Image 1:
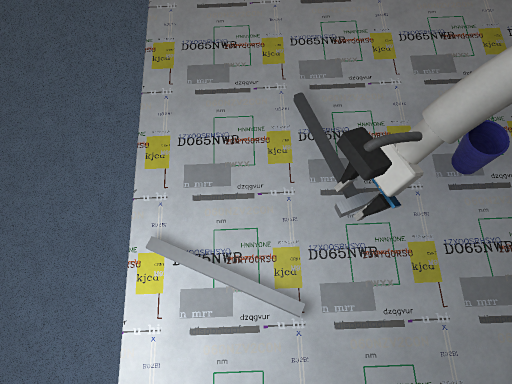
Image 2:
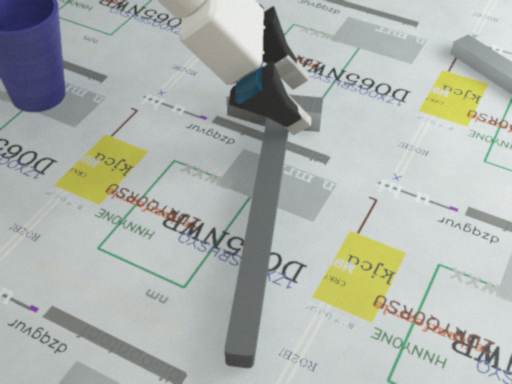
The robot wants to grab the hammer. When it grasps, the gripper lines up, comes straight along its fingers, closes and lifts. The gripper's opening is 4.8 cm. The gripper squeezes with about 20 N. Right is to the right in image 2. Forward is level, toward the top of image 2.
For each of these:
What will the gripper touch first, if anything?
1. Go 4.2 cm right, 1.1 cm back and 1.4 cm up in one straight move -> Nothing
